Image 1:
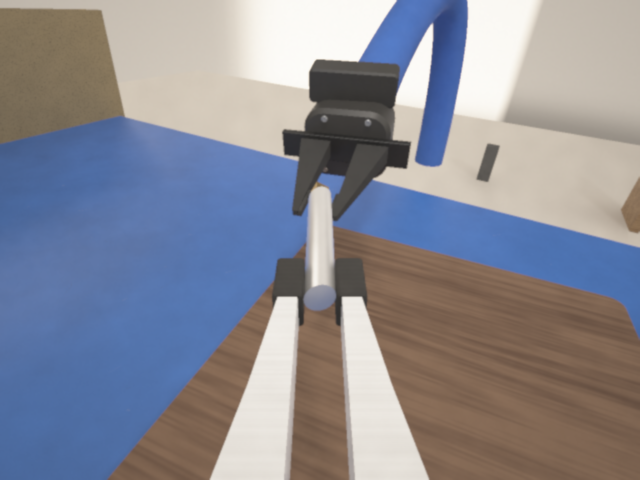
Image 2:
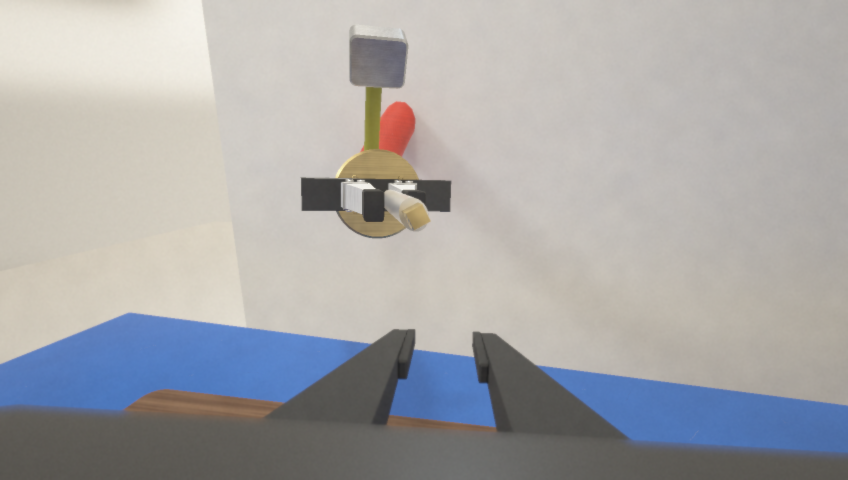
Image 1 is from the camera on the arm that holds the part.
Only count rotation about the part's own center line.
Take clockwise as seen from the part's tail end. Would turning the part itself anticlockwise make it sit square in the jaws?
Yes
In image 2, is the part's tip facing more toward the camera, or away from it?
Toward
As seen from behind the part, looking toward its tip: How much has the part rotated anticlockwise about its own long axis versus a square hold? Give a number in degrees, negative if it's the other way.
-28
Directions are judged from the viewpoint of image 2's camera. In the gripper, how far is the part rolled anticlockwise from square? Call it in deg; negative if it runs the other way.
28
